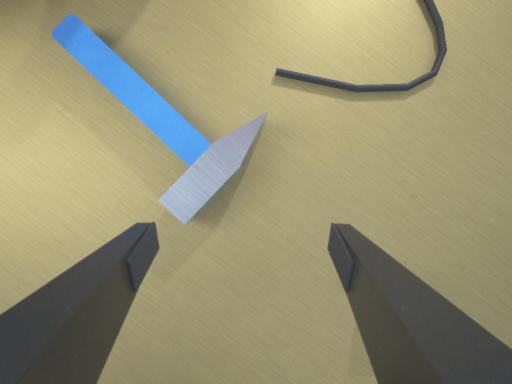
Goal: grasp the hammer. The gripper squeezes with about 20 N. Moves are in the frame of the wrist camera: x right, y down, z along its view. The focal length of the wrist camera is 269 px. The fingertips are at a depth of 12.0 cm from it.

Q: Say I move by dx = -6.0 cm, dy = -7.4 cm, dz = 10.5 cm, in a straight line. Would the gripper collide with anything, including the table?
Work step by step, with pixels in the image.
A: Path of the gripper's tip: [243, 235] to [177, 126]
Height above the table: 10.2 cm to -0.4 cm
After 9.9 cm, a finger hits the hammer at [243, 156].
Answer: Yes.

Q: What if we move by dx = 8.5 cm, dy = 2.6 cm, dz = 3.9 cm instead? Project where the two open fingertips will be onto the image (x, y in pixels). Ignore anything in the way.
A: [327, 268] and [455, 269]

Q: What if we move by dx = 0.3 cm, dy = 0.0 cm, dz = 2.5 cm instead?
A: [180, 227] and [322, 228]
